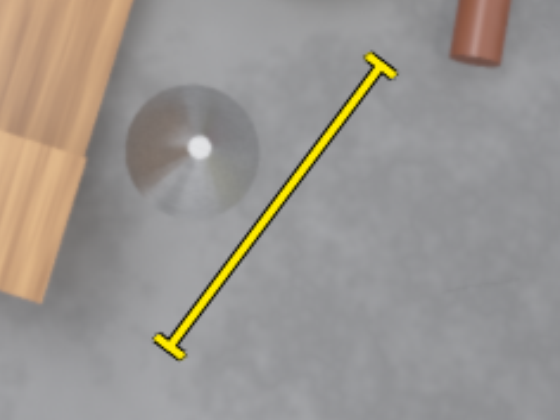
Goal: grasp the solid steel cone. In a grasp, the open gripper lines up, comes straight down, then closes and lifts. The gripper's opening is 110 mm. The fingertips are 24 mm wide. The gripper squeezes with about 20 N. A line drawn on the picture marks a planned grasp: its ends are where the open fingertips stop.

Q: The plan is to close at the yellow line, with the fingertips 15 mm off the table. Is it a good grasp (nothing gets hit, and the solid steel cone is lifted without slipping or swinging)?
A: No.
